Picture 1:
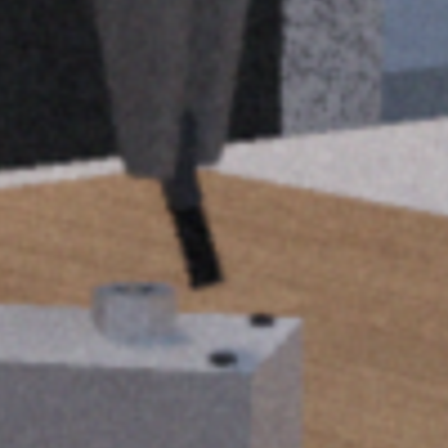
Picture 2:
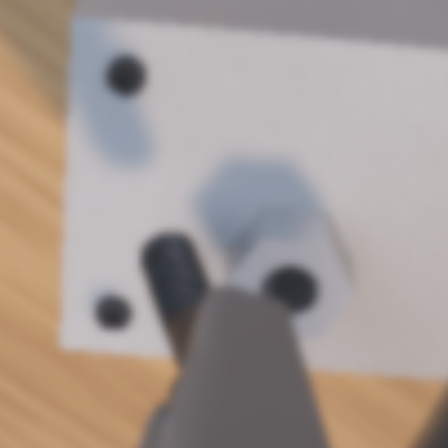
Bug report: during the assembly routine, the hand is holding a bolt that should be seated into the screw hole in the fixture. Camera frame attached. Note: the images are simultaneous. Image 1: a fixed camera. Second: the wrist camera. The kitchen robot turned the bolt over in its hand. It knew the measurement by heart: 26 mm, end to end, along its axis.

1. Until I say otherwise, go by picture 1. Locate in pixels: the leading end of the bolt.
(208, 285)

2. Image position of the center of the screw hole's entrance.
(135, 289)

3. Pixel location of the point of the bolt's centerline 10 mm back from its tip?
(190, 221)

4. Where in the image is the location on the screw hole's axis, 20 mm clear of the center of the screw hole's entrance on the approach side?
(134, 158)

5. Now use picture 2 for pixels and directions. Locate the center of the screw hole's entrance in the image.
(290, 290)

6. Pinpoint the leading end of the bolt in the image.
(166, 253)

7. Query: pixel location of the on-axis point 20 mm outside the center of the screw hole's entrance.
(290, 417)

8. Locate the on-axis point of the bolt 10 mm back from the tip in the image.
(190, 315)

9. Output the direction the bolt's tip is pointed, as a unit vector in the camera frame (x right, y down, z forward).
[-0.28, -0.54, 0.79]

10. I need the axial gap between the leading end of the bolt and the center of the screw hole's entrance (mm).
1.9

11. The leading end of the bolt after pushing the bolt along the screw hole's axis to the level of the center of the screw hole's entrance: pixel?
(168, 242)

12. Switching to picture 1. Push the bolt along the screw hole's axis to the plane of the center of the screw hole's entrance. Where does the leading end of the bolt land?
(208, 298)

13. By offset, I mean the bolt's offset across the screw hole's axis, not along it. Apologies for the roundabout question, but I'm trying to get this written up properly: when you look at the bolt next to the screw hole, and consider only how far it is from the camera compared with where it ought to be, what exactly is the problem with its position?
It's too close to the camera

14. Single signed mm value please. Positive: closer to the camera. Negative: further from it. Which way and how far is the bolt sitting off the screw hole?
7.1

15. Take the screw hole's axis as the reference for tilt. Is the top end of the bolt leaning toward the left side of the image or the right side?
Left side

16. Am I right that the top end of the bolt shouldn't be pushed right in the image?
No

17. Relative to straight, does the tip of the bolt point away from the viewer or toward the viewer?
toward

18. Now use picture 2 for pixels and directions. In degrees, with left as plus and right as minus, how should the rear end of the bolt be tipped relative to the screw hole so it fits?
+16°

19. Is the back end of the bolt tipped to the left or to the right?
right
